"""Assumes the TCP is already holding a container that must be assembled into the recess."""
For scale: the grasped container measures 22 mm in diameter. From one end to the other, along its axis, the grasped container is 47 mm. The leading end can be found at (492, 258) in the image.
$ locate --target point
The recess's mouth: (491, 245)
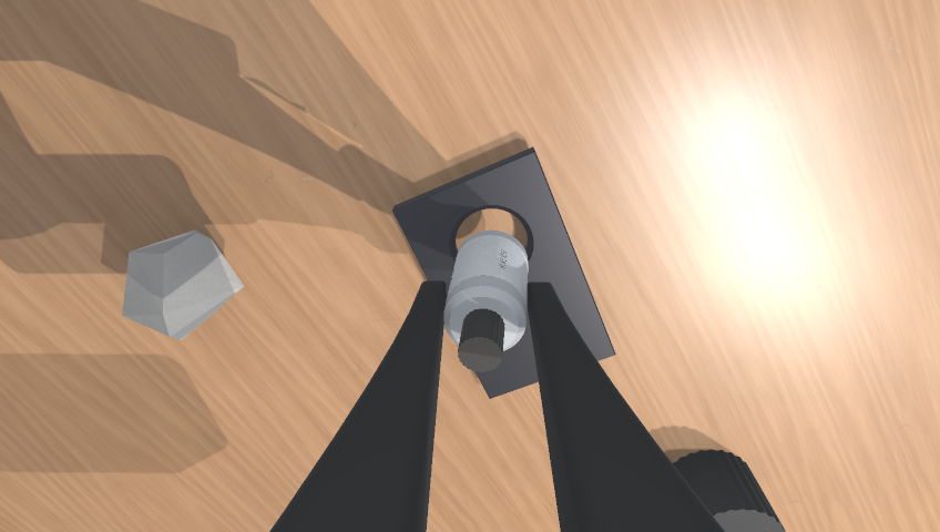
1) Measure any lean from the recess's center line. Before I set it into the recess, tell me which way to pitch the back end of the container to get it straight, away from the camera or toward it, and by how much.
Toward the camera by 6°
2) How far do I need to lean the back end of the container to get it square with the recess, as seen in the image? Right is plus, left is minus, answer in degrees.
6°
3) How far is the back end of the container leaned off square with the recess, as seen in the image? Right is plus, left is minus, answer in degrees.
-6°
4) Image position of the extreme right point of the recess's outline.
(528, 242)
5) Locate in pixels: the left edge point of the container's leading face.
(463, 259)
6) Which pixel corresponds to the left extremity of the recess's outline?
(455, 247)
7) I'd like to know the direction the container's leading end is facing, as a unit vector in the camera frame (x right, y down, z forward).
[0.10, -0.51, 0.86]
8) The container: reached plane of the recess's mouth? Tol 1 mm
No
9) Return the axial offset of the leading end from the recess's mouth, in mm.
11.2
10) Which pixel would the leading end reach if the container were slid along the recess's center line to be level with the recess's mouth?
(491, 245)
